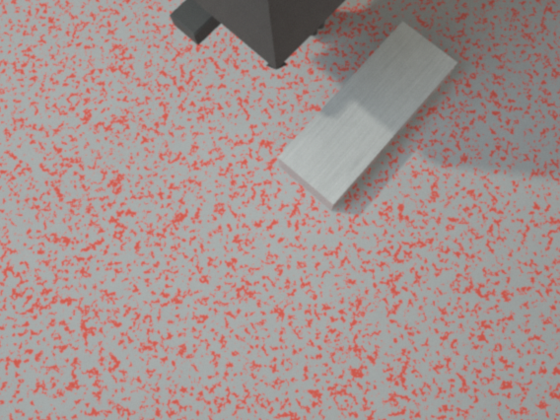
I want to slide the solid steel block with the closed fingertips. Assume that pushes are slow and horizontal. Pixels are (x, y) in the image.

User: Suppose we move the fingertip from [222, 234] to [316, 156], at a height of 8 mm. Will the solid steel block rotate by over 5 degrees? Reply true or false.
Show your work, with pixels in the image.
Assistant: In the image, it goes mostly right.
The center of mass is at [367, 115].
The push's line passes through the center of mass.
Pushing right, through the center of mass, slides it with almost no turn.
Answer: false
